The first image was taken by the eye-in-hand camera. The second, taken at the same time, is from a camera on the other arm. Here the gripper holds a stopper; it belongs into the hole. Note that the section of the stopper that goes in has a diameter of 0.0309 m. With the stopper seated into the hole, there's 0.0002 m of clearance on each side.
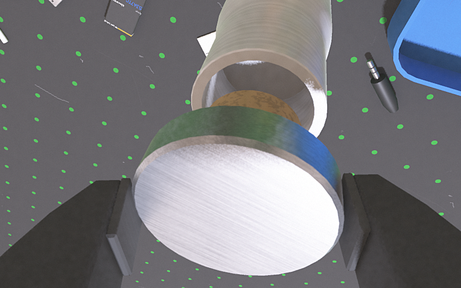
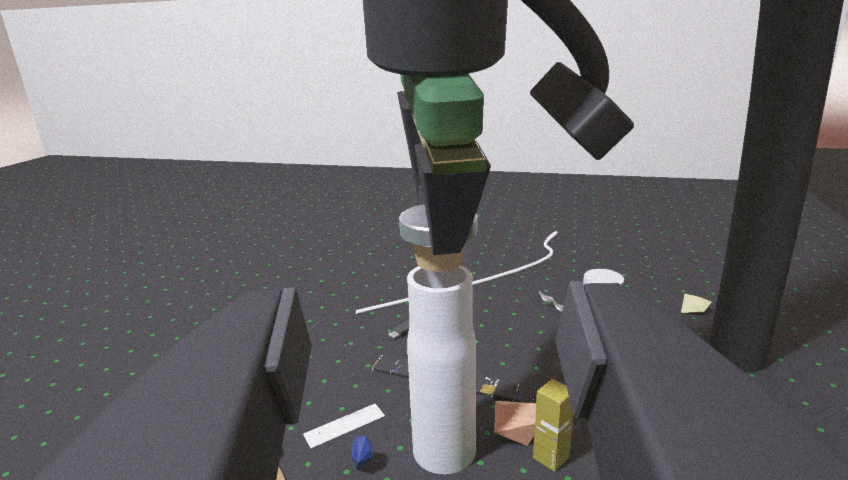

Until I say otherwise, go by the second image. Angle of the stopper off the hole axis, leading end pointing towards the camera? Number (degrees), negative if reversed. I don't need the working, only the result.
0
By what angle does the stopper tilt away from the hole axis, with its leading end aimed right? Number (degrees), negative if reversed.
0
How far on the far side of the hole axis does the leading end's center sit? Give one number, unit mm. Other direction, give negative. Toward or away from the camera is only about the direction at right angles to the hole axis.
0.1
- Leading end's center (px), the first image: [251, 132]
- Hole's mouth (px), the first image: [256, 111]
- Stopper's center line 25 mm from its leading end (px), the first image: [235, 207]
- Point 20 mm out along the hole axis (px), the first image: [246, 161]
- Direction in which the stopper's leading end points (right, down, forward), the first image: [0.18, -0.65, 0.73]
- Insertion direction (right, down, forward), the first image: [0.18, -0.65, 0.74]
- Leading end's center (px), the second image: [439, 261]
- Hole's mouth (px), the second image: [439, 275]
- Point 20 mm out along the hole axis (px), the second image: [438, 244]
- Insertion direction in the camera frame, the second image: [0.04, 0.92, 0.38]
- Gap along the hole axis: 9.0 mm
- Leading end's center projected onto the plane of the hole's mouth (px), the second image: [439, 275]
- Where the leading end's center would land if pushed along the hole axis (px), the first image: [256, 111]
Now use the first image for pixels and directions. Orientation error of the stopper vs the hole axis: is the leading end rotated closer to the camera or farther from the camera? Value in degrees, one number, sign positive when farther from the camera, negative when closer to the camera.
0
